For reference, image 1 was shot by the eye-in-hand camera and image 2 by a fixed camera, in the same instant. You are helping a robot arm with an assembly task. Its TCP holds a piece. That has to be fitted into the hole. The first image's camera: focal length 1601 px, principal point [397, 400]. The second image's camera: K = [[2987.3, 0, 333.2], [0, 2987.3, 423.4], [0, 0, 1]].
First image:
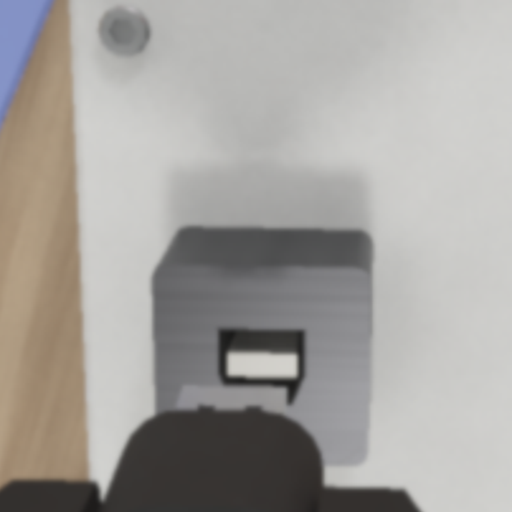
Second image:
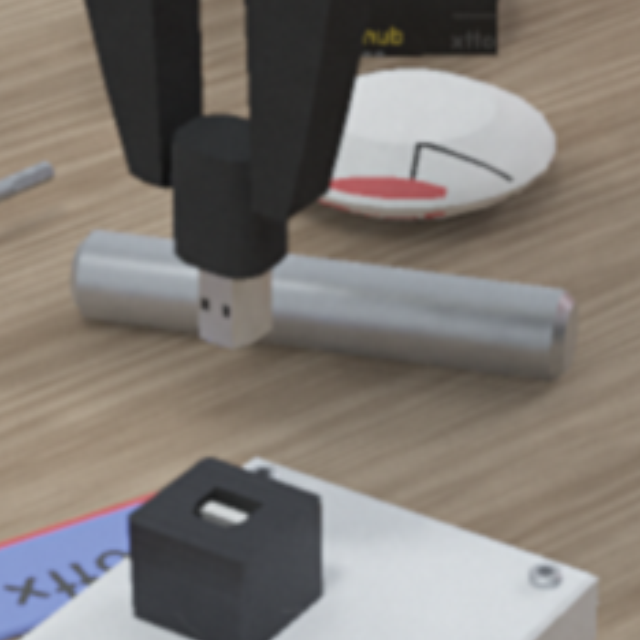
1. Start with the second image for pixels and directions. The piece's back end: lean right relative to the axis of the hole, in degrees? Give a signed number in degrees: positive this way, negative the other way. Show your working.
Tip at [232, 333]
20 mm back along its center line: [230, 201]
If it were straight, that would be at [227, 200]
The difference has a component of 2.7 px right
At about 7.67 px/mm, that's 2.7 / 7.67 = 0.4 mm
Its back end leans asin(0.4 / 20) = 1° that way, so its tip points left
Answer: 1
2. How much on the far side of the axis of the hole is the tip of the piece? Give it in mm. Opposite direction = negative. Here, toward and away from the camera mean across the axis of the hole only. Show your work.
The second image: tip at [232, 333], hole at [224, 507]
The first image: tip at [235, 429], hole at [261, 367]
Let g be the gap along the axis, d the offset away from the second image's camera, and s the offset to the right in the second image
s ≈ 1.9 mm
In the second image it looks 23.3 mm out along the axis: 0.84 g + 0.54 d = 23.3
In the first image it looks 5.2 mm out along the axis: 0.31 g - 0.6 d - 0.74 s = 5.2
Solving: g = 26.1 mm, d = 2.5 mm
Answer: 2.5
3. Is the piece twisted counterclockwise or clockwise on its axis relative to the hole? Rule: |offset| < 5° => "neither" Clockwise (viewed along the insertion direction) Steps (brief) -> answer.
Across its tip, its midline runs from [208, 324] to [256, 342]
Matched to the hole, that would run from [208, 324] to [256, 341]
So it's rolled about 0°
Answer: neither
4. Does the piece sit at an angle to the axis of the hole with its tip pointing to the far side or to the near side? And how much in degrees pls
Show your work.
If it were straight, the piece would be seen about 60° from end-on
It's seen about 60° from end-on
Its back end leans 60 - 60 = 0°
Answer: 0°
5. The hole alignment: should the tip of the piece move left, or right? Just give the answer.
left
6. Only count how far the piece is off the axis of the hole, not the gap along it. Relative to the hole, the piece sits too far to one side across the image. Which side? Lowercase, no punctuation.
right
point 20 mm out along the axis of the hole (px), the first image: [242, 440]
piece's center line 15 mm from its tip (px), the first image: [219, 502]
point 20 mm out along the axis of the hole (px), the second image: [219, 382]
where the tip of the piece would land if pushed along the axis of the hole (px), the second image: [238, 497]
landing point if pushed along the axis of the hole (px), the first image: [261, 335]
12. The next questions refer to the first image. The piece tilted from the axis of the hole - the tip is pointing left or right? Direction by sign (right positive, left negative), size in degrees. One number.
-1
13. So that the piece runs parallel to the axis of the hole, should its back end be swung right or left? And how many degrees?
left, 1°
